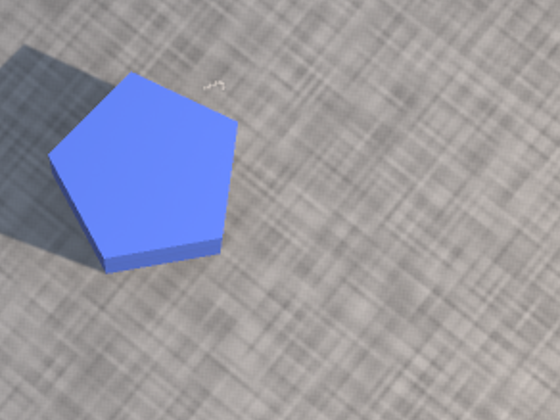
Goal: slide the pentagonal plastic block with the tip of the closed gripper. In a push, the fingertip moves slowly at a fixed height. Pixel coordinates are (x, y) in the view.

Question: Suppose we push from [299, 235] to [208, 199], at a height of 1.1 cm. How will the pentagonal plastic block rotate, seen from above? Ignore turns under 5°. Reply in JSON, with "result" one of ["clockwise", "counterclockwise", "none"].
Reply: {"result": "none"}
